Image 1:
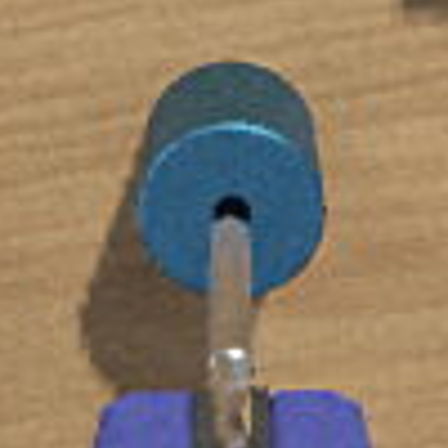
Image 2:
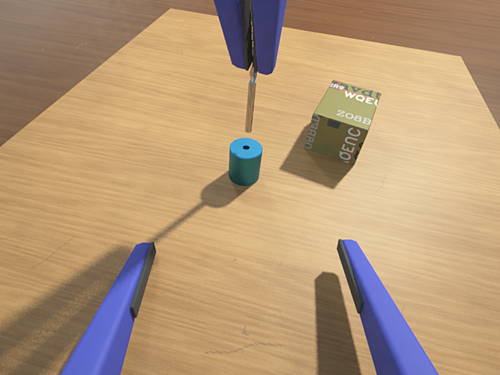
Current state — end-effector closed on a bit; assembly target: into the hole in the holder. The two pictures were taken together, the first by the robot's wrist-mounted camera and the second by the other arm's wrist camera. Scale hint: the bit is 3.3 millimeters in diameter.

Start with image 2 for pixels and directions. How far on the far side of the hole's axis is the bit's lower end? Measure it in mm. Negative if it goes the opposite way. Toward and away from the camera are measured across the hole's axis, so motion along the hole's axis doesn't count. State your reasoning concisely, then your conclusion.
Image 2: leading end at [248, 131], hole at [246, 147]
Image 1: leading end at [229, 234], hole at [231, 214]
Let g be the gap along the axis, d the offset away from image 2's camera, and s the offset to the right in image 2
s ≈ 0.3 mm
In image 2 it looks 7.9 mm out along the axis: 0.77 g + 0.64 d = 7.9
In image 1 it looks 1.7 mm out along the axis: 0.36 g - 0.89 d - 0.29 s = 1.7
Solving: g = 8.9 mm, d = 1.6 mm
Answer: 1.6
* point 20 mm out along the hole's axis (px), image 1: [233, 306]
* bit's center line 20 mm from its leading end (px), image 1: [230, 334]
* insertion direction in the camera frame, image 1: [-0.02, -0.29, 0.96]
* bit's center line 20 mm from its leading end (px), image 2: [251, 94]
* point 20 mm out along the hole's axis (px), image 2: [249, 113]
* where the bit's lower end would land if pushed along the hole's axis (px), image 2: [246, 145]
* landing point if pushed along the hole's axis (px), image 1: [228, 196]
